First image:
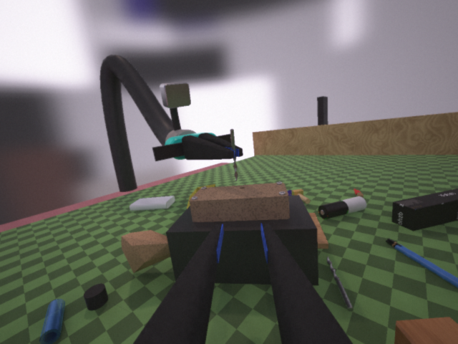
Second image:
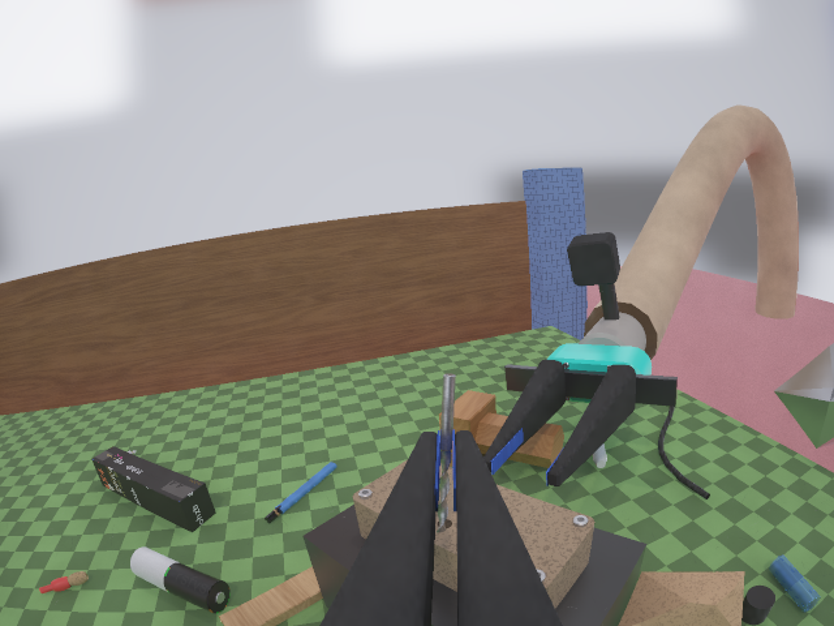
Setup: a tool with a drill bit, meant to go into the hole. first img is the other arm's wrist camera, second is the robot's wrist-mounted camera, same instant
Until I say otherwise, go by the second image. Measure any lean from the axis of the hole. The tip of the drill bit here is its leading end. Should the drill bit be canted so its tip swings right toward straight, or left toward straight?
Right
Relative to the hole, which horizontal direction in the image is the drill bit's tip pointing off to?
Left
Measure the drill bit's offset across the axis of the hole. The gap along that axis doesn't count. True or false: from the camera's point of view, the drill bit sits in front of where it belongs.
True
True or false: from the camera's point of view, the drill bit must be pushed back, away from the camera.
True
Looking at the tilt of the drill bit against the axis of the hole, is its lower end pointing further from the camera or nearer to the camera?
nearer
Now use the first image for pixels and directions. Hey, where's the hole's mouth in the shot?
[242, 187]
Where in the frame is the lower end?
[236, 180]
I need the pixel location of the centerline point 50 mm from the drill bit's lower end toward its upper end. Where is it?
[232, 139]
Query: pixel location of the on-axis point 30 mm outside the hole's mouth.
[239, 161]
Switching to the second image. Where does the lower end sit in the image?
[441, 531]
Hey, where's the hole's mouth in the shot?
[444, 523]
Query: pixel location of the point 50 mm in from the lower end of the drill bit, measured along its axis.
[448, 405]
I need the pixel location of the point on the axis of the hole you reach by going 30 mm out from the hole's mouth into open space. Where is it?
[439, 464]
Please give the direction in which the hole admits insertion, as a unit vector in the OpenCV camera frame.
[0.09, 0.96, 0.26]
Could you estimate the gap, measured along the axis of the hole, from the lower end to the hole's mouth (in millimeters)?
7.1 mm
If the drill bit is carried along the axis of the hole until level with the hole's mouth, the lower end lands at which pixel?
[442, 544]
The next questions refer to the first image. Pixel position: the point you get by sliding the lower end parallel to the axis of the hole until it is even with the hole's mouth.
[237, 185]
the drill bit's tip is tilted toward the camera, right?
no
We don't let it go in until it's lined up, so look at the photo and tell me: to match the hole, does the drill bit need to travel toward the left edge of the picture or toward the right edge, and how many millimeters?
Toward the right edge, 5.7 mm
